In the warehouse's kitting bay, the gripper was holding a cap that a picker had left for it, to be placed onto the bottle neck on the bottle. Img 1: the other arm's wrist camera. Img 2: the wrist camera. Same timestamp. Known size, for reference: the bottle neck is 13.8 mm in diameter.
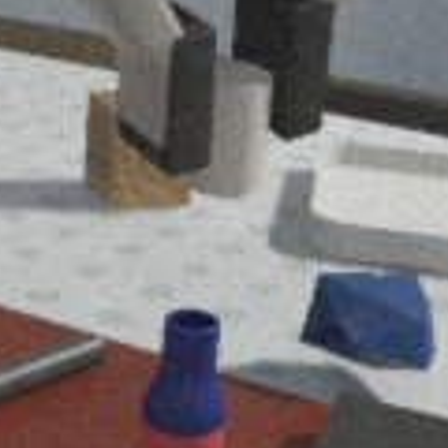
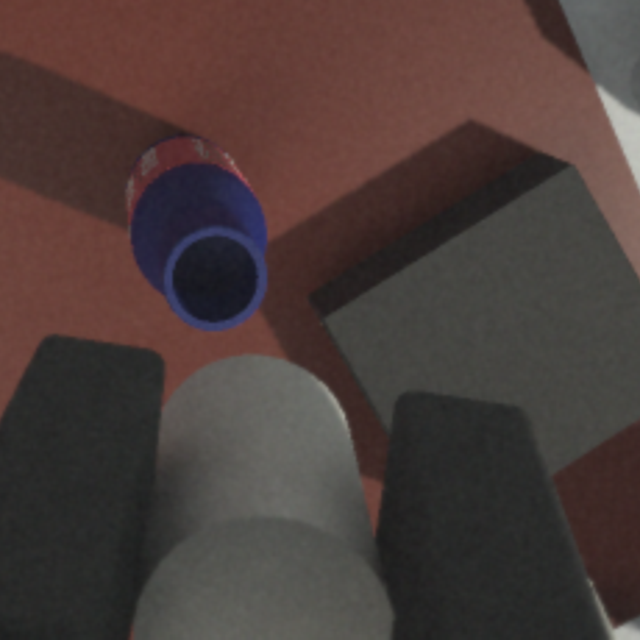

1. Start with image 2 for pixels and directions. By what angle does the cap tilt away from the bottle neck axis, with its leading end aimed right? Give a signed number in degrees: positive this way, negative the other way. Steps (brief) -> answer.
Leading end at (252, 448)
20 mm back along its center line: (261, 592)
If it were straight, that would be at (289, 568)
The difference has a component of 34.9 px left
At about 13.31 px/mm, that's 34.9 / 13.31 = 2.6 mm
Its tail end leans asin(2.6 / 20) = 7° that way, so its leading end points right
=> +7
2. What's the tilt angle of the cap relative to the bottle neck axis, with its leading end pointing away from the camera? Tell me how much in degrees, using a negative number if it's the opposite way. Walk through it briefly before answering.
Leading end at (252, 448)
20 mm back along its center line: (261, 592)
If it were straight, that would be at (289, 568)
The difference has a component of 13.2 px away from the camera
At about 13.02 px/mm, that's 13.2 / 13.02 = 1.0 mm
Its tail end leans asin(1.0 / 20) = 3° that way, so its leading end points towards the camera
=> -3
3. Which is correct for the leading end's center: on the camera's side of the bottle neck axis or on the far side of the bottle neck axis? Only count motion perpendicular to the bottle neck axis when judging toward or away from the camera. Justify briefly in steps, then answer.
Image 2: leading end at (252, 448), bottle neck at (215, 279)
Image 1: leading end at (220, 180), bottle neck at (192, 319)
Let g be the gap along the axis, d the offset away from image 2's camera, and s the offset to the right in image 2
s ≈ -2.0 mm
In image 2 it looks 15.6 mm out along the axis: 0.3 g + 0.95 d + 0.02 s = 15.6
In image 1 it looks 31.7 mm out along the axis: 0.91 g - 0.2 d + 0.36 s = 31.7
Solving: g = 36.7 mm, d = 4.9 mm
=> far side
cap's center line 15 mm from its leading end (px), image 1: (226, 118)
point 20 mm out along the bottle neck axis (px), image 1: (200, 241)
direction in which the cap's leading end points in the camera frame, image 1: [-0.04, 0.89, 0.46]
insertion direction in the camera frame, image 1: [-0.07, 0.94, 0.34]
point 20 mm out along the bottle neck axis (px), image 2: (234, 331)
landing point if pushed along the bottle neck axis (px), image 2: (212, 319)
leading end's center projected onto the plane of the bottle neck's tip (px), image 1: (206, 328)
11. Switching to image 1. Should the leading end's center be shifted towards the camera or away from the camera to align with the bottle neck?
away
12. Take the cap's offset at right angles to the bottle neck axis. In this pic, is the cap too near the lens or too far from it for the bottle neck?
Too near
